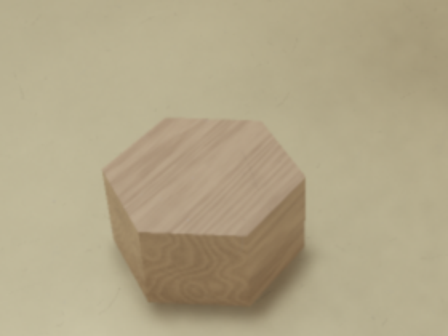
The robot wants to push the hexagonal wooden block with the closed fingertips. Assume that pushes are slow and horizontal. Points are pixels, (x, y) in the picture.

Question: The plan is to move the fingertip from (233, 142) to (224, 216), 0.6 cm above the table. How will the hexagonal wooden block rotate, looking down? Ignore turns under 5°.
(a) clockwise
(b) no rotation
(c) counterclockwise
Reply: a
